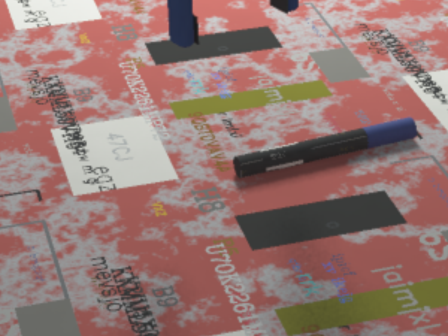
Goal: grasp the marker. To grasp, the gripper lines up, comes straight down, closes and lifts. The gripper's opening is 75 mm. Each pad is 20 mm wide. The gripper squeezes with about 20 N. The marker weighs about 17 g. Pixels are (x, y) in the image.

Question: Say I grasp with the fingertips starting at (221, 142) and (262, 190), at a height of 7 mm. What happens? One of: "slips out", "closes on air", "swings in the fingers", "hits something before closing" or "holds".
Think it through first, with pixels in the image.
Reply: Way in: clear.
The fingers overlap it by 9 mm from their tips.
Width at the pads: 15 mm
Once gripped, the pads press on it head-on.
Weight: about 17 g
Center of mass: (327, 146), 65 mm horizontally from the middle of where it's gripped
The pads can hold that.
Answer: holds
